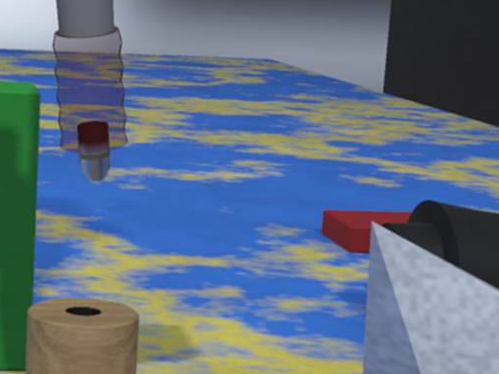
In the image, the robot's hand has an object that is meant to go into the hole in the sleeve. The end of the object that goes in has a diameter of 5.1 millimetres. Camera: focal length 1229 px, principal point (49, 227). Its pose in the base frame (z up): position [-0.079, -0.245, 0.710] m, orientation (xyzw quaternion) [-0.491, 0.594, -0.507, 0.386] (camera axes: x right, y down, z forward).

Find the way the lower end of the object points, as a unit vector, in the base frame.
[0.14, -0.15, -0.98]

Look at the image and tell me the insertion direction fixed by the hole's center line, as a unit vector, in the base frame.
[0.00, 0.00, -1.00]

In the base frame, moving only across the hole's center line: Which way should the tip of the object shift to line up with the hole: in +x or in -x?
+x

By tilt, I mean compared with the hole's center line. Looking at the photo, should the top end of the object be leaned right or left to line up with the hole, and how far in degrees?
Right, 6°

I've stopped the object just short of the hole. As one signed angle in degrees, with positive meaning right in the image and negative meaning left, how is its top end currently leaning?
-6°

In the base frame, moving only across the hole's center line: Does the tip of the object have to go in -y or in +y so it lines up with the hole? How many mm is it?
1 mm +y

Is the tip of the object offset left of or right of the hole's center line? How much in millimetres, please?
1 mm right

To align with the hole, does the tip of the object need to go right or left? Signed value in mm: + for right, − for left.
-1

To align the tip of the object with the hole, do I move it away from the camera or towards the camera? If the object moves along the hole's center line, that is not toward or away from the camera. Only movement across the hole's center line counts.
Away

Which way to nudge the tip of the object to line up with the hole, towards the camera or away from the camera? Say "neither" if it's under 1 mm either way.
Away

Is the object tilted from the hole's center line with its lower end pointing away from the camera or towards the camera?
Away

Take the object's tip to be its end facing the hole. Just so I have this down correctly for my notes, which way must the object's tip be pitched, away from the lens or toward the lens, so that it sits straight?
Toward

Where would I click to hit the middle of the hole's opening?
(83, 311)

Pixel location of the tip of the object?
(96, 178)

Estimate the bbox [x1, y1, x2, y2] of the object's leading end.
[86, 175, 105, 181]

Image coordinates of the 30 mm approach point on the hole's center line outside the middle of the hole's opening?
(91, 136)

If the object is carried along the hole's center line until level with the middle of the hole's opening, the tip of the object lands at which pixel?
(89, 313)

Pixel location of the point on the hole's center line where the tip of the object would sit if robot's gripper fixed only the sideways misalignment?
(89, 176)
